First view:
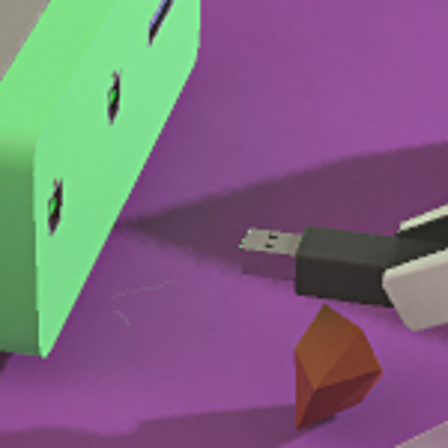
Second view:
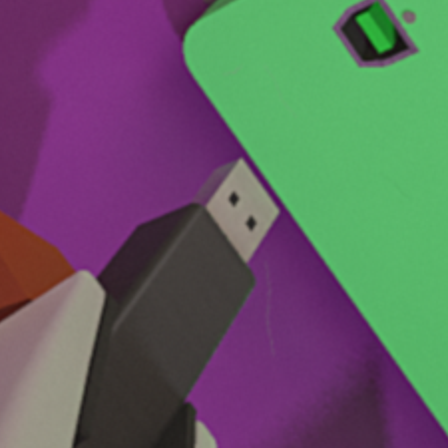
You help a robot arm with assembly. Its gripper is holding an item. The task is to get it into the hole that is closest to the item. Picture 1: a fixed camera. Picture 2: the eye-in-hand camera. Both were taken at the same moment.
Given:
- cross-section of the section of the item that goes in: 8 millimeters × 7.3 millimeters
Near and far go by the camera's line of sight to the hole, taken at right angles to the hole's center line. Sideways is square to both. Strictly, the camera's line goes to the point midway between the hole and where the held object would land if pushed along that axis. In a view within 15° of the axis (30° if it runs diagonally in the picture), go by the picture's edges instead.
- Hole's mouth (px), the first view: (55, 209)
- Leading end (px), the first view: (244, 252)
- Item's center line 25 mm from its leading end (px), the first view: (362, 268)
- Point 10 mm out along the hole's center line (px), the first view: (100, 215)
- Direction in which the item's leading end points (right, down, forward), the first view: [-0.95, -0.14, 0.29]
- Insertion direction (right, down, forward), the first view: [-0.95, -0.14, 0.29]
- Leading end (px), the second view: (238, 192)
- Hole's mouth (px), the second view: (372, 34)
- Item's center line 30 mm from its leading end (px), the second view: (120, 362)
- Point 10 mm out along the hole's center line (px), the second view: (351, 66)
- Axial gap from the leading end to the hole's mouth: 41.5 mm
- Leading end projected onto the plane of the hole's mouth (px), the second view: (347, 38)
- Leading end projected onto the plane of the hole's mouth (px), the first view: (53, 227)

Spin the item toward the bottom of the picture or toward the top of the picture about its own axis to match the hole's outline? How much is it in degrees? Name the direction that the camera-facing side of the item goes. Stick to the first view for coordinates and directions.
0 degrees

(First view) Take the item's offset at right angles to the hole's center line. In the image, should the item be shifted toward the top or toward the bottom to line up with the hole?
Toward the top

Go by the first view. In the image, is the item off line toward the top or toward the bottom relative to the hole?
Toward the bottom

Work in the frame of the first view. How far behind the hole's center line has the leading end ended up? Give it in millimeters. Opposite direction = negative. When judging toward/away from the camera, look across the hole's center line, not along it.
1.1

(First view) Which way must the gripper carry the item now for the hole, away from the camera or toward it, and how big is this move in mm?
Toward the camera, 1.1 mm.
